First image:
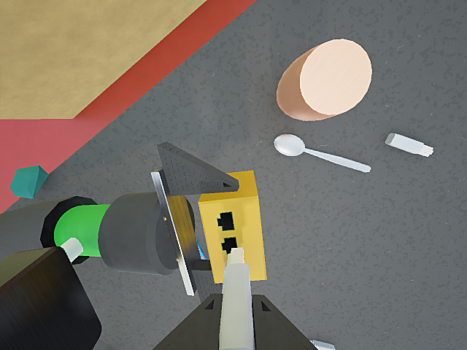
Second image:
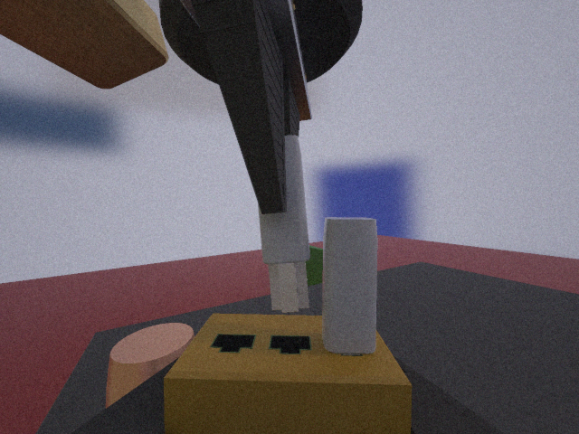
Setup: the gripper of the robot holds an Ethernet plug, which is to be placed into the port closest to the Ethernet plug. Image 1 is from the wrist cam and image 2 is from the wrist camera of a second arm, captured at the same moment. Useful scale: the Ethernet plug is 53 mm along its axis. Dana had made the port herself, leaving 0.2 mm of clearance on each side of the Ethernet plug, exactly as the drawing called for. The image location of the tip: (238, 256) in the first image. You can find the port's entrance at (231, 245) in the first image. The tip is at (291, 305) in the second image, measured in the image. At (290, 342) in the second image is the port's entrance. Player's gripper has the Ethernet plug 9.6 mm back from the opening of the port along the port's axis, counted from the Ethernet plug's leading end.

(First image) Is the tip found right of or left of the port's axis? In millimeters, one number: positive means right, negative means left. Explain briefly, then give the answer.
Tip at (238, 256), port at (231, 245)
Gap along the axis ≈ 9.6 mm
Pushed straight in, it lands at (238, 245)
Its miss has a component of 7.1 px right
Scale that way ≈ 1.62 px/mm
Offset = 7.1 / 1.62 = 4.4 mm
=> 4.4
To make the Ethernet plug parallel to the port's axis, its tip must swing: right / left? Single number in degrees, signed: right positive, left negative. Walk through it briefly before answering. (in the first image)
Tip at (238, 256)
30 mm back along its center line: (237, 301)
If it were straight, that would be at (237, 306)
The difference has a component of 0.2 px right
At about 2.35 px/mm, that's 0.2 / 2.35 = 0.1 mm
Its rear end leans asin(0.1 / 30) = 0° that way
=> 0
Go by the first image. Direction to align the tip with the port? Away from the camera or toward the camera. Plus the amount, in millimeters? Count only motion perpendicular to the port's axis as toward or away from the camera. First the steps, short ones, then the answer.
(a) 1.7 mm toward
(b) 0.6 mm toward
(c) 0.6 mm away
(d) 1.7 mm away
The first image: tip at (238, 256), port at (231, 245)
The second image: tip at (291, 305), port at (290, 342)
Let g be the gap along the axis, d the offset away from the first image's camera, and s the offset to the right in the first image
s ≈ 4.4 mm
In the first image it looks 5.4 mm out along the axis: 0.62 g + 0.78 d - 0.02 s = 5.4
In the second image it looks 10.6 mm out along the axis: 0.87 g - 0.09 d + 0.49 s = 10.6
Solving: g = 9.6 mm, d = -0.6 mm
=> c
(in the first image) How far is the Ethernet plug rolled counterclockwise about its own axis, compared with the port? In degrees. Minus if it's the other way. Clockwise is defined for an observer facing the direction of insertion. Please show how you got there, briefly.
Across its tip, its midline runs from (230, 257) to (245, 256)
Matched to the port, that would run from (230, 257) to (245, 255)
So it's rolled about 2° clockwise
=> -2
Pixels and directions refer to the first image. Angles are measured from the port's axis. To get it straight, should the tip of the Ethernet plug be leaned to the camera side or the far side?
Lean it 6° to the camera side.
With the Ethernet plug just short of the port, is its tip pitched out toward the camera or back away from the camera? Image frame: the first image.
Back away from the camera
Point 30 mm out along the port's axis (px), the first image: (228, 287)
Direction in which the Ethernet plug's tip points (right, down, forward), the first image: [0.03, -0.21, 0.98]
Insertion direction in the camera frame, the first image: [0.04, -0.31, 0.95]
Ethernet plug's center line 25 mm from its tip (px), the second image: (284, 228)
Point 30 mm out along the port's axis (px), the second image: (291, 245)
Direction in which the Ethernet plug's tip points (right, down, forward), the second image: [0.09, 1.00, 0.01]
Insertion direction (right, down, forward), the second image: [-0.01, 1.00, 0.03]
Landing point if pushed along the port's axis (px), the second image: (290, 334)
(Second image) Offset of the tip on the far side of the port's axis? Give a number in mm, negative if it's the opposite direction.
4.5
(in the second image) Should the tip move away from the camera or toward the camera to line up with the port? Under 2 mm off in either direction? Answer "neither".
Toward
